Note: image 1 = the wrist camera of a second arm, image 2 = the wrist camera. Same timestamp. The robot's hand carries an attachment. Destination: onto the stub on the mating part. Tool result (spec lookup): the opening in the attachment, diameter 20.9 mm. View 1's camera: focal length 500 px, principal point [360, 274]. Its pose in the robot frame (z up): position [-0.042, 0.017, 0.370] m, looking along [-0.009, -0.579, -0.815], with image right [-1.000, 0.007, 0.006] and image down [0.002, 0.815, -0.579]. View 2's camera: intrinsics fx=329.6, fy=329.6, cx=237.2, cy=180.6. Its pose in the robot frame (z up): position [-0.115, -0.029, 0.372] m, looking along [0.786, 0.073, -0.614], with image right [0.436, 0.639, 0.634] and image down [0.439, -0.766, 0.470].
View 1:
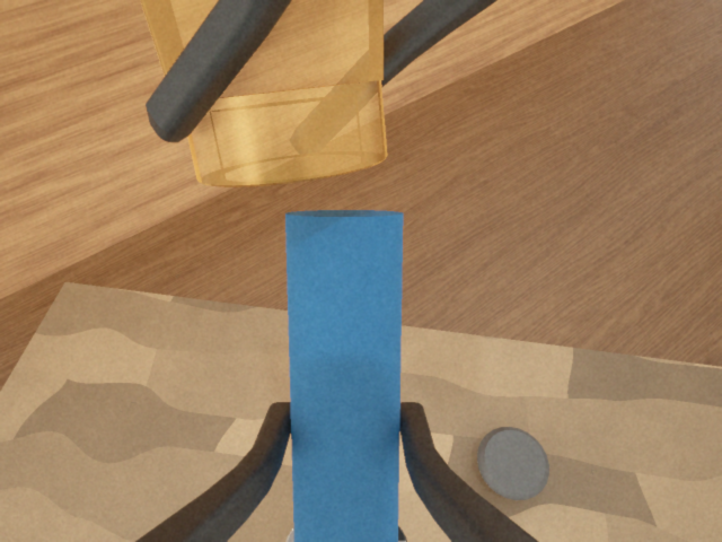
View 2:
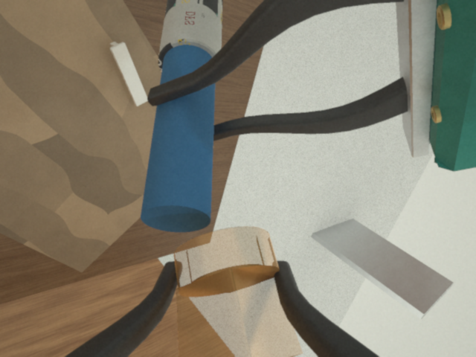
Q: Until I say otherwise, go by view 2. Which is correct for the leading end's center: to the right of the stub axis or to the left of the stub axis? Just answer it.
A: right
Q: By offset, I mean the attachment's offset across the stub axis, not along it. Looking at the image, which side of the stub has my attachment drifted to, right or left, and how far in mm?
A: Right, 13.9 mm
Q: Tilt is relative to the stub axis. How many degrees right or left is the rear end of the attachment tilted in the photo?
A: 12° right.
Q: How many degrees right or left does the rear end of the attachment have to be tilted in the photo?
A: 12° left.
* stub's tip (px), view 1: [344, 213]
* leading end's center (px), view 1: [293, 166]
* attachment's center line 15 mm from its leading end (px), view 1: [277, 57]
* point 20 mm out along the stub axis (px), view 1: [343, 93]
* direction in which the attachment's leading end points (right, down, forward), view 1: [0.10, 0.93, 0.36]
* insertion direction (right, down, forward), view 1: [0.00, 0.98, 0.18]
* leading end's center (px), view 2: [222, 245]
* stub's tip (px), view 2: [176, 220]
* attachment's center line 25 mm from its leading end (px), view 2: [241, 338]
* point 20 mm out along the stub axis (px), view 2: [169, 289]
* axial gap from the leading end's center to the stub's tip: 7.6 mm
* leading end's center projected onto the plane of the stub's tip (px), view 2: [222, 221]
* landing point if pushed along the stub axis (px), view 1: [295, 217]
